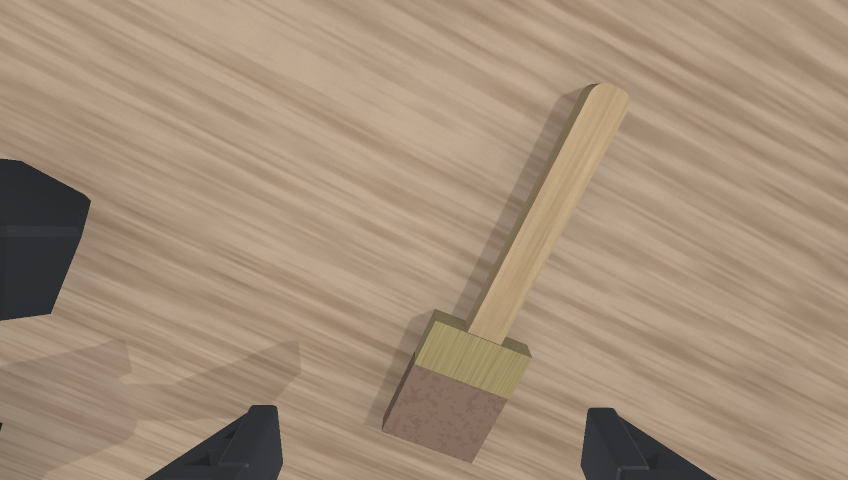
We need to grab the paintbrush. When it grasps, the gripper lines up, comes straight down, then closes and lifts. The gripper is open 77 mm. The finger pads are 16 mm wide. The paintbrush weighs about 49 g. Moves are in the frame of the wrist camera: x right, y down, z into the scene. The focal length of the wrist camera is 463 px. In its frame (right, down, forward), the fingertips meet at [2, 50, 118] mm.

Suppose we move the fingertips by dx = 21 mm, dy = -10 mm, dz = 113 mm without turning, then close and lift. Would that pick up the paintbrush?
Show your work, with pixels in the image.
Open fingertips: [393, 319] and [548, 320]
Their height above the table: 5 mm
Way in: clear.
The fingers overlap it by 8 mm from their tips.
Width at the pads: 44 mm
Once gripped, the pads press on it about 15° from head-on.
Weight: about 49 g
Center of mass: [486, 326], 8 mm horizontally from the middle of where it's gripped
The pads can hold that.
Answer: Yes.

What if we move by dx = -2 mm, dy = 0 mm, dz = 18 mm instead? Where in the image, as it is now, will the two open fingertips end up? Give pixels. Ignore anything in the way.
[291, 409] and [554, 411]

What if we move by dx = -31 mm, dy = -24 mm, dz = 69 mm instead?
[257, 302] and [448, 304]

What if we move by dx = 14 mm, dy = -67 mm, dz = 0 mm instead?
[334, 170] and [637, 172]

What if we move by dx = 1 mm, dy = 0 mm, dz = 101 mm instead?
[348, 344] and [511, 345]

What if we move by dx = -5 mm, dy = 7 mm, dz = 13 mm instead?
[275, 440] and [548, 443]

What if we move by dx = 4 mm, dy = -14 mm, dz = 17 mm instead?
[314, 363] and [578, 365]

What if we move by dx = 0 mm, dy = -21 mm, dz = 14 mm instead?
[296, 341] and [566, 343]

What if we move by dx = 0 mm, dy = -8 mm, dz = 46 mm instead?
[321, 357] and [538, 359]
